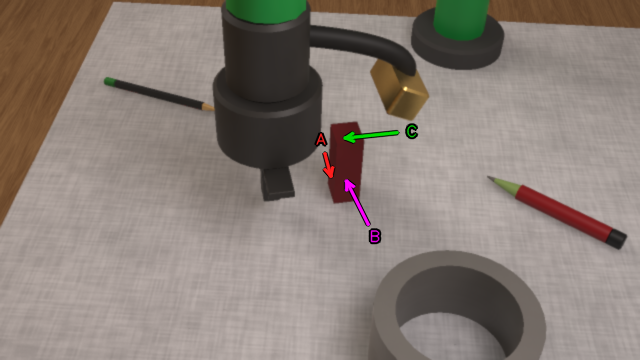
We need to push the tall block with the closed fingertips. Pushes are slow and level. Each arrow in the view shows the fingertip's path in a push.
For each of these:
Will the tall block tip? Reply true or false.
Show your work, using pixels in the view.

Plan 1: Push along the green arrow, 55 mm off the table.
Center of mass: (345, 163)
Path: (397, 132) to (345, 138)
The push is 55 mm up, and the edge of the base is 10 mm past the center of mass.
Tipping takes table friction over about 0.2, and most tables have more.
Answer: true
